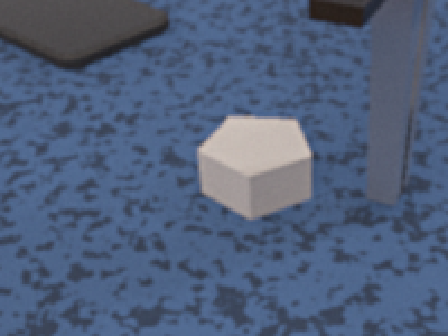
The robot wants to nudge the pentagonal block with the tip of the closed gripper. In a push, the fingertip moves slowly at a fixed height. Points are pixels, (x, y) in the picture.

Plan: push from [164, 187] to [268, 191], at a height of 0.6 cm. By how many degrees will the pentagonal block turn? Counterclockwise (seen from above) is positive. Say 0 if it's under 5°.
38
